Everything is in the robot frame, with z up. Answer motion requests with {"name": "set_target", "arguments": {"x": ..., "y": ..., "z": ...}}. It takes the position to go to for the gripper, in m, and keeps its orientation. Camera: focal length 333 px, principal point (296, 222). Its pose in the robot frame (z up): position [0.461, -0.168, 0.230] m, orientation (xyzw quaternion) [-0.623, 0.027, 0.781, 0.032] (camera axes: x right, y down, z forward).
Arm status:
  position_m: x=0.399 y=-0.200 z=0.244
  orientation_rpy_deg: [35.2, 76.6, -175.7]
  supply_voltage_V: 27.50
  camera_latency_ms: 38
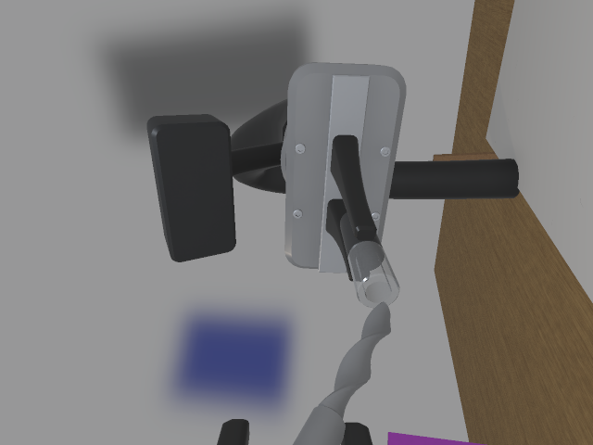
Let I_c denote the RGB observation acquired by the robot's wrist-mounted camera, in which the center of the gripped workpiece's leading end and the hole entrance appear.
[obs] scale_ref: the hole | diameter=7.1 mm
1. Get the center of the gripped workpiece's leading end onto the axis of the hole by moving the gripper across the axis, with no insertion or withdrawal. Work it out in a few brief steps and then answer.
Now at x=0.399 y=-0.200 z=0.244
Move by x=0.004 y=0.005 z=0.002
x: 0.399 + 0.004 = 0.403
y: -0.200 + 0.005 = -0.195
z: 0.244 + 0.002 = 0.246
Final answer: {"name": "set_target", "arguments": {"x": 0.403, "y": -0.195, "z": 0.246}}
